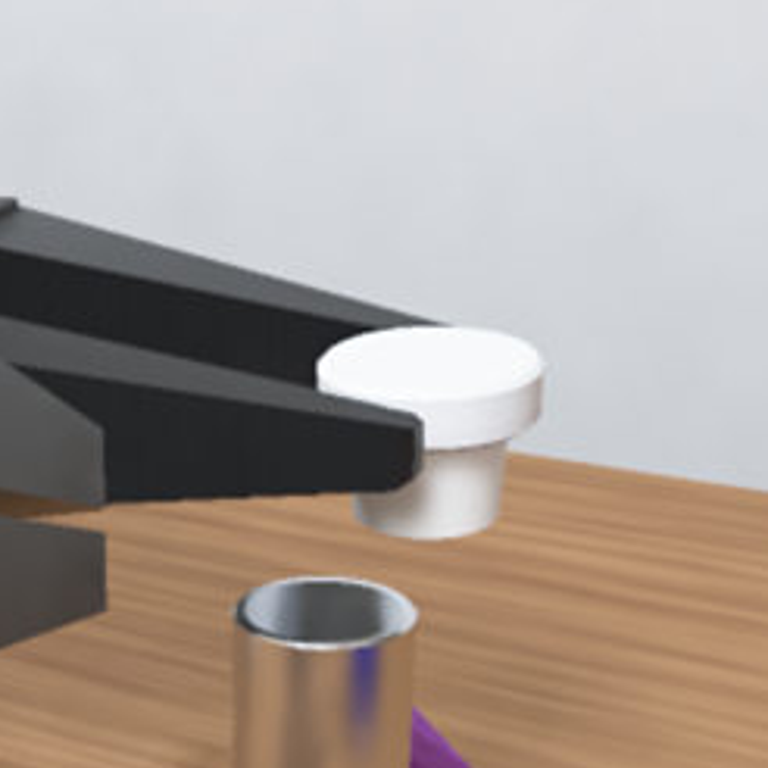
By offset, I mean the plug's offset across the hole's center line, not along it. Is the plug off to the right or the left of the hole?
It's off to the right.

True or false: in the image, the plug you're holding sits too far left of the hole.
False

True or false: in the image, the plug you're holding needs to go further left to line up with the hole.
True

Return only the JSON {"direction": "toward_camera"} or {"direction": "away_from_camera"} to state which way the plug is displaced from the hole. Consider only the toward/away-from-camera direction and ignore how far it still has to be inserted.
{"direction": "away_from_camera"}

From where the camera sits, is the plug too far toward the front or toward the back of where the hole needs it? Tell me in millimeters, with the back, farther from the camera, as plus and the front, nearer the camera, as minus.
+12.7 mm

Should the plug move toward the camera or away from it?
toward

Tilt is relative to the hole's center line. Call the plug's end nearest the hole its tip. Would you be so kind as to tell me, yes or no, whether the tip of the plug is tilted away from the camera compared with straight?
Yes

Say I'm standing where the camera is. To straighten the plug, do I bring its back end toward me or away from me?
Away

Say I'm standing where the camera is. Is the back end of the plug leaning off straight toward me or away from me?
Toward
